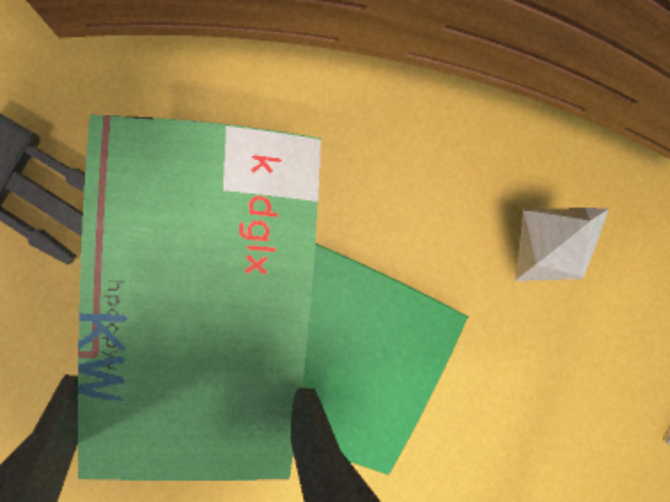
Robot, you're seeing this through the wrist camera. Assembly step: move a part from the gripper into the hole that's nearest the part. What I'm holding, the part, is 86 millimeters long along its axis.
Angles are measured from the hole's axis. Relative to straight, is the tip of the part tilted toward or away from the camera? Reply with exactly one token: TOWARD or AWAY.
AWAY
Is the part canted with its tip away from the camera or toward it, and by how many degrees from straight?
Tip away from the camera, 5°
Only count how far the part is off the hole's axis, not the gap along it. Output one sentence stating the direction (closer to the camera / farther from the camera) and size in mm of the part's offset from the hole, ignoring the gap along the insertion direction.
The part is 6.3 mm farther from the camera.
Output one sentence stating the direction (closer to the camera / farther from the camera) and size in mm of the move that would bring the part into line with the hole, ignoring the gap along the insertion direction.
Move it 6.3 mm closer to the camera.
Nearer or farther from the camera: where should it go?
nearer
